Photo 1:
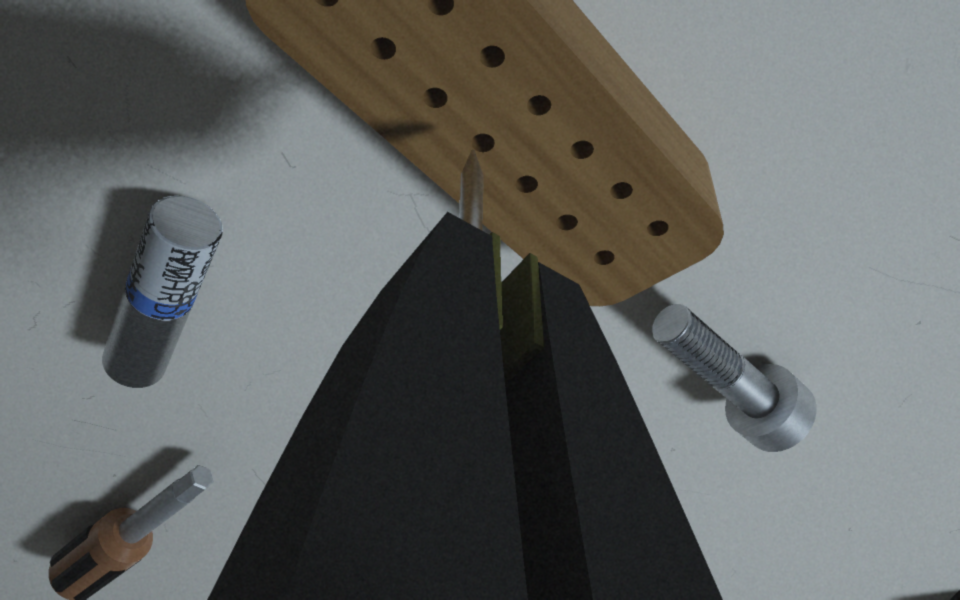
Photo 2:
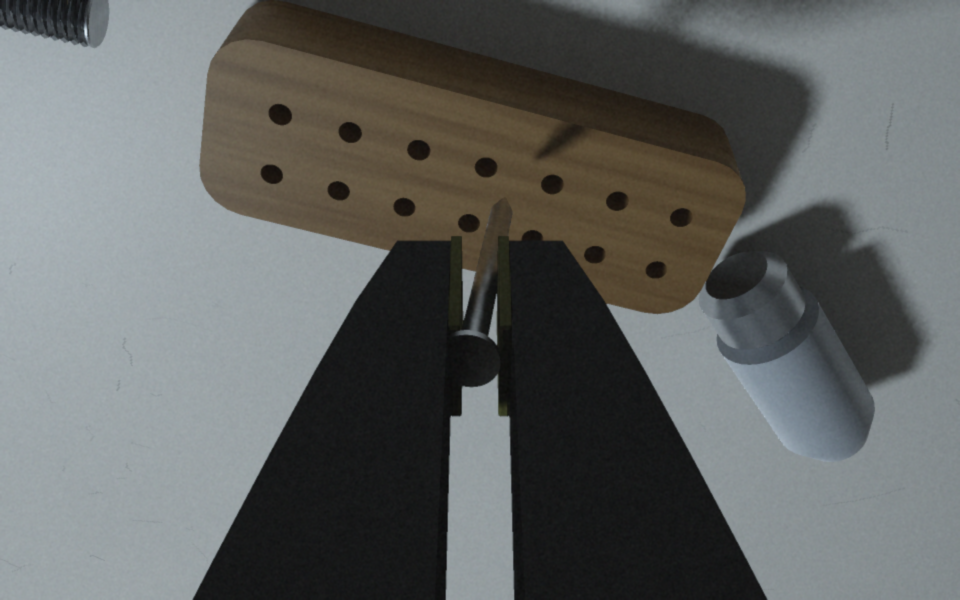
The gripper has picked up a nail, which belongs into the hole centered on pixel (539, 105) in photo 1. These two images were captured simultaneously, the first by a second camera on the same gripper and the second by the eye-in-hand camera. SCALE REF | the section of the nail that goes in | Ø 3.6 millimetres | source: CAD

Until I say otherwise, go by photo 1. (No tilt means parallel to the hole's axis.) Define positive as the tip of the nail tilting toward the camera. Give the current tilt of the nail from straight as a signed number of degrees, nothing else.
7.5
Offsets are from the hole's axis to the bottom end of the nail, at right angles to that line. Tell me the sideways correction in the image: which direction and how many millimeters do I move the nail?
Right, 10.7 mm
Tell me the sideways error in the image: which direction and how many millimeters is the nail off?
Left, 10.7 mm
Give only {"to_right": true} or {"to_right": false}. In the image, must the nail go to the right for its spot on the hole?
{"to_right": true}
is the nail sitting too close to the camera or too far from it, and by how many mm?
too far from the camera, 3.6 mm
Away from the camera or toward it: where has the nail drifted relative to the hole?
Away from it
